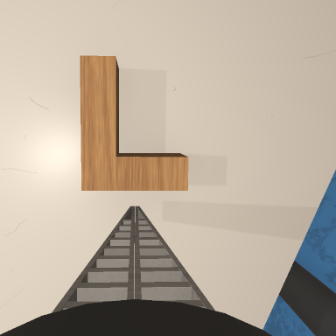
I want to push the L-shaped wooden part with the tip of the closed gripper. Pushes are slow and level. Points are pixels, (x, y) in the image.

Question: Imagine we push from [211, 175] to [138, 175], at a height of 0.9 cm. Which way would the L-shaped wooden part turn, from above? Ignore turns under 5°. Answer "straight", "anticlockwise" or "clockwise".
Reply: clockwise
